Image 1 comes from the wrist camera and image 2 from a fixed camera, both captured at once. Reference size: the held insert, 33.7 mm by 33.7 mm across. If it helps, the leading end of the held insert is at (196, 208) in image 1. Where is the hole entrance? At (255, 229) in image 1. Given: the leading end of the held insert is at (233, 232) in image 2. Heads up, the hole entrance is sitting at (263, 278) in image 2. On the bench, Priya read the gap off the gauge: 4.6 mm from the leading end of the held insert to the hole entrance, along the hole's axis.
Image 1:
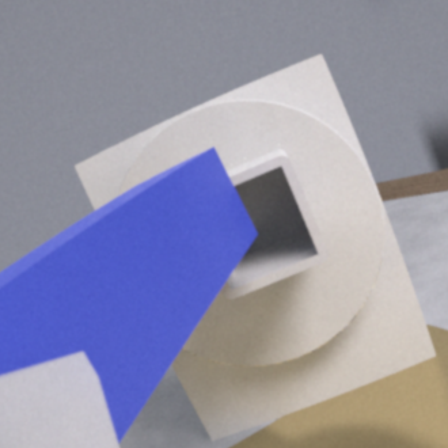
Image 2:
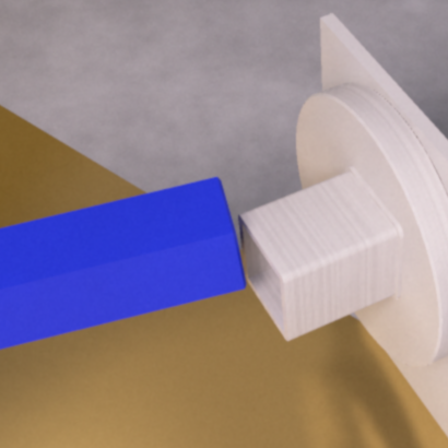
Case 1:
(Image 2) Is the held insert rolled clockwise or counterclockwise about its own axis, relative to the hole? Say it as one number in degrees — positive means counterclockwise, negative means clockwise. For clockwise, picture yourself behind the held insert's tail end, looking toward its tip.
+2.1

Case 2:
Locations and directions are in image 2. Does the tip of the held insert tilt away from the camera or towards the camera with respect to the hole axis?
towards

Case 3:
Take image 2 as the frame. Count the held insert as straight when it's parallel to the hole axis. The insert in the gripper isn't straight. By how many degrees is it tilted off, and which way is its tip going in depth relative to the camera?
11.3°, tip toward the camera

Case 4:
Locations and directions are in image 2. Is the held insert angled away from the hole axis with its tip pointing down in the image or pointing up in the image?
down

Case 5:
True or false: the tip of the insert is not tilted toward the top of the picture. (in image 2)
True

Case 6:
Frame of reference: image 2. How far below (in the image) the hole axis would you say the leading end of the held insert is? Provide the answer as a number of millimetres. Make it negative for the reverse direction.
-22

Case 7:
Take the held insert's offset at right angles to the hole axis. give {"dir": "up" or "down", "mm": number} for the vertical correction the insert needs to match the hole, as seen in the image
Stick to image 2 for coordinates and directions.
{"dir": "down", "mm": 22}

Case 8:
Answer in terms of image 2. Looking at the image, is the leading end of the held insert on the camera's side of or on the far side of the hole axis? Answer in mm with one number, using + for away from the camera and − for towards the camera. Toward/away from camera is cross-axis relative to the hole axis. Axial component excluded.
-2
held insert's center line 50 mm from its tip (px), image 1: (137, 260)
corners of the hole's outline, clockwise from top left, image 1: (192, 204), (281, 165), (318, 254), (231, 289)
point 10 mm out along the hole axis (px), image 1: (254, 234)
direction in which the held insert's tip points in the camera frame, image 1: [0.22, -0.39, 0.89]
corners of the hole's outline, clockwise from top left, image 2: (241, 223), (279, 279), (284, 333), (248, 278)
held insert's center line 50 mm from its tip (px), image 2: (115, 261)
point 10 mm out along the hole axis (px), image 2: (241, 287)
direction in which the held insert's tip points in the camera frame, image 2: [0.97, -0.24, 0.08]
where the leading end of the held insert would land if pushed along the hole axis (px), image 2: (243, 228)
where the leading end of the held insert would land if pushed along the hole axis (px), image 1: (197, 206)

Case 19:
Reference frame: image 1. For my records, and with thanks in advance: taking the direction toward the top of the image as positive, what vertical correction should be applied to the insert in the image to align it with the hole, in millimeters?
-8 mm

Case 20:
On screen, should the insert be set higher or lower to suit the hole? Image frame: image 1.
lower
